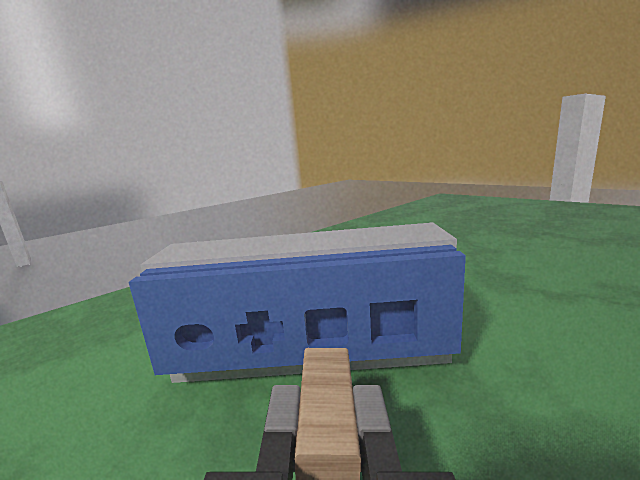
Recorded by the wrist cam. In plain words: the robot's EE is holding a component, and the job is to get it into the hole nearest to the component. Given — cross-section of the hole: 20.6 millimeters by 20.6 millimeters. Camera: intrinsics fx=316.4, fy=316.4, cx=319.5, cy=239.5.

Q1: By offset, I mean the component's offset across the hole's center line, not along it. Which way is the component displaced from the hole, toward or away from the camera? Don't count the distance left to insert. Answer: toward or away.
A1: away

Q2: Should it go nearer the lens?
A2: Yes

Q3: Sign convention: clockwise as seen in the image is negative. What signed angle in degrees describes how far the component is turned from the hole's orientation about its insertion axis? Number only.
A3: -5

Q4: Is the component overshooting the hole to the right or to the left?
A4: left

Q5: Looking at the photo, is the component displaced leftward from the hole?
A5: Yes

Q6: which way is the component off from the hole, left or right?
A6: left
